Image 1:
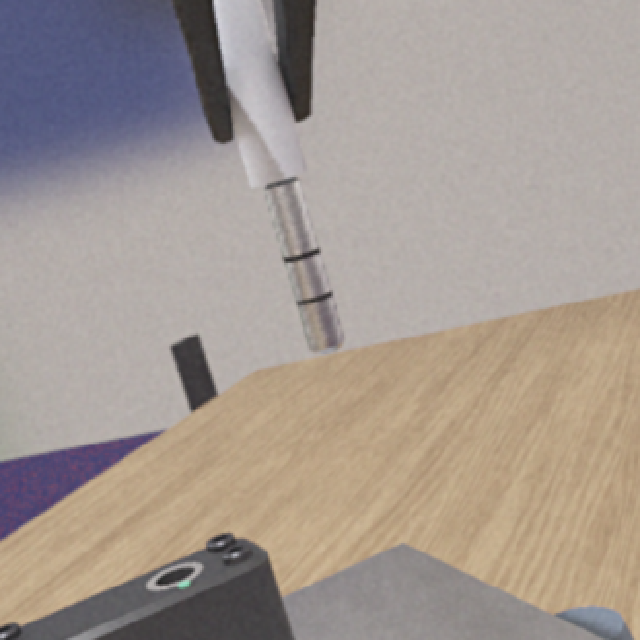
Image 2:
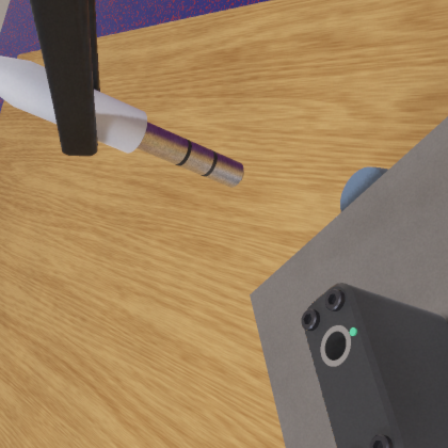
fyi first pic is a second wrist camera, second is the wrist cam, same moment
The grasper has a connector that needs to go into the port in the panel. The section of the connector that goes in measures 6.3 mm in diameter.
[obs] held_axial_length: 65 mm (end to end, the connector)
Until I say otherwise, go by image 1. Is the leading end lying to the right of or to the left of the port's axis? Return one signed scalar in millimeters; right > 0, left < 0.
+36.2

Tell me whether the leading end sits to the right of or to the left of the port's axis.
Right

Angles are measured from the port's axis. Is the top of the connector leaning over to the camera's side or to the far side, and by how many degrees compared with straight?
To the camera's side, 3 degrees.

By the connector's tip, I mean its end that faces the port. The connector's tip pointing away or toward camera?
away
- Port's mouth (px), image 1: (174, 576)
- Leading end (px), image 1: (329, 350)
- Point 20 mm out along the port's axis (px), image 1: (139, 466)
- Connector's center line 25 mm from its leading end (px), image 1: (288, 208)
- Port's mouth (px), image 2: (335, 345)
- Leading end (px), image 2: (237, 176)
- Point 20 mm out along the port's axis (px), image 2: (270, 327)
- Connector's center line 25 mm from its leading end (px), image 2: (153, 139)
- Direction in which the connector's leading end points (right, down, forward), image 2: [0.82, 0.27, 0.50]
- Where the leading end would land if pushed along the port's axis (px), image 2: (328, 211)
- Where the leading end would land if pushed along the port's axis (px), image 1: (376, 510)

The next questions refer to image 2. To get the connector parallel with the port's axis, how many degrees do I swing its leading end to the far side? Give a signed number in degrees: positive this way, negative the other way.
-2
